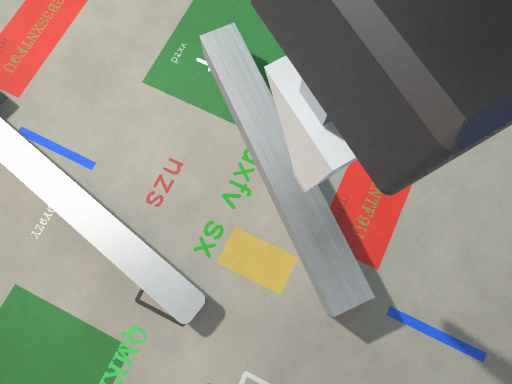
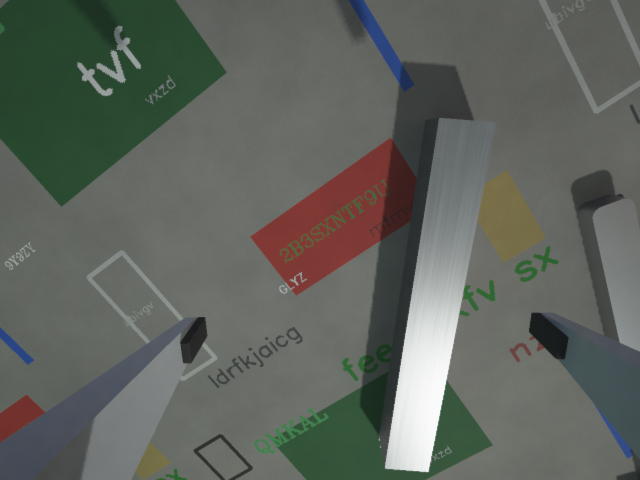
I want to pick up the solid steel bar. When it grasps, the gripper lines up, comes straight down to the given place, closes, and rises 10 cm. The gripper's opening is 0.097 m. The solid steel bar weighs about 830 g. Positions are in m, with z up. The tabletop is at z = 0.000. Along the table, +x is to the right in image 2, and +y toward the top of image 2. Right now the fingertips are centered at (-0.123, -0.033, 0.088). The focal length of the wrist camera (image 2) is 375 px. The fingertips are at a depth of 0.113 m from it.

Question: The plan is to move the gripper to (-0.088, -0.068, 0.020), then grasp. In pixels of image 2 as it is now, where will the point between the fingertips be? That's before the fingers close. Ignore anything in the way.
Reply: (421, 322)

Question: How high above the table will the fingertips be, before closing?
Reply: 0.020 m

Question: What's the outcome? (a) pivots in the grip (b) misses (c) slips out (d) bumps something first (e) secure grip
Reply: e

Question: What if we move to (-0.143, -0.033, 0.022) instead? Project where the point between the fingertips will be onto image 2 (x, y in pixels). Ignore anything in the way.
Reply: (311, 255)

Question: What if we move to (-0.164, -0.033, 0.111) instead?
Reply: (209, 367)

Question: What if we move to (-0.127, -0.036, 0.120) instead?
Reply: (364, 406)

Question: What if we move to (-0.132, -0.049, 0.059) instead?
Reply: (336, 323)

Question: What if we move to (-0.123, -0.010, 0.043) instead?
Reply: (357, 216)

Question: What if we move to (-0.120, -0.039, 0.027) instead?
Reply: (360, 271)

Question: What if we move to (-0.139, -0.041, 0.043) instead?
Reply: (319, 290)

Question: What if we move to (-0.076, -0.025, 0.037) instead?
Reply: (467, 250)
